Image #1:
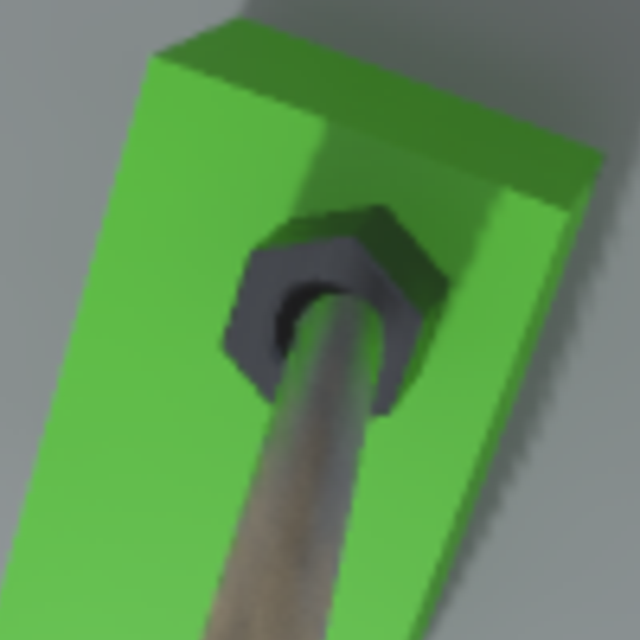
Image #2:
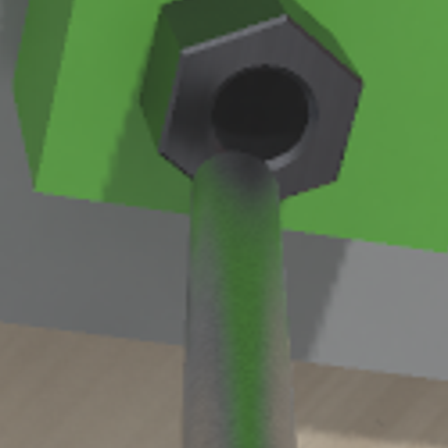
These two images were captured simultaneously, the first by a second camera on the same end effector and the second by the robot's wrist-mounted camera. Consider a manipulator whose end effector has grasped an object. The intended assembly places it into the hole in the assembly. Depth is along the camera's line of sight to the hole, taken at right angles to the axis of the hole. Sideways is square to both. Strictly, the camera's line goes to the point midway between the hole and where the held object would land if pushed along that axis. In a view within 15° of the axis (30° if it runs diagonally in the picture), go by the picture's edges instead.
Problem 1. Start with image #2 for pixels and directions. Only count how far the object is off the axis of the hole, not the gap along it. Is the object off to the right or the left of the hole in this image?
The left
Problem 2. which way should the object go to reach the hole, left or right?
right
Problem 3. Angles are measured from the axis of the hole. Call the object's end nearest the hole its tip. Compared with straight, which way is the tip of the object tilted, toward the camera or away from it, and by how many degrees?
Away from the camera, 7°
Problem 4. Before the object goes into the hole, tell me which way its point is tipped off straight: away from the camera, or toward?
Away
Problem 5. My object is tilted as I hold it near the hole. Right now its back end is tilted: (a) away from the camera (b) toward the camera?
b
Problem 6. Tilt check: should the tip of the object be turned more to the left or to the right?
left
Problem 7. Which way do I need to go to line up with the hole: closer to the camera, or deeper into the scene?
Closer to the camera.
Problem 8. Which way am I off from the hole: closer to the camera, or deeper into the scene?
Deeper into the scene.
